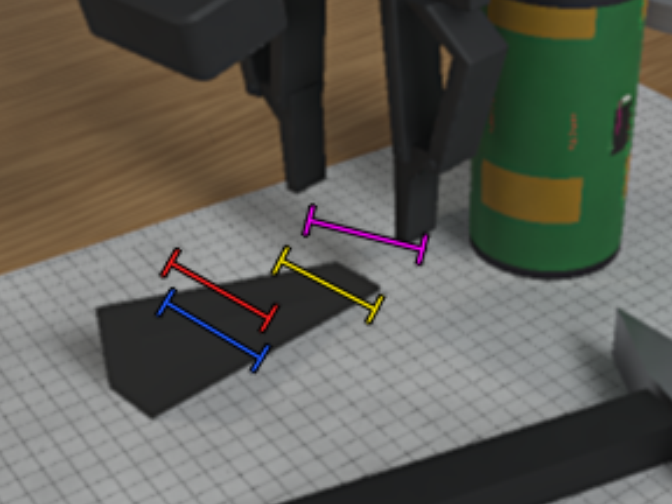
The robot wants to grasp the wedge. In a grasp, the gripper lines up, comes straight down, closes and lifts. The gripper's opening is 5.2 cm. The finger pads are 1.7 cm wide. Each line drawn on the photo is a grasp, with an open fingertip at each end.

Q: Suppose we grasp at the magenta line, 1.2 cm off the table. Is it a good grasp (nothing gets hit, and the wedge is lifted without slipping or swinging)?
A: No.
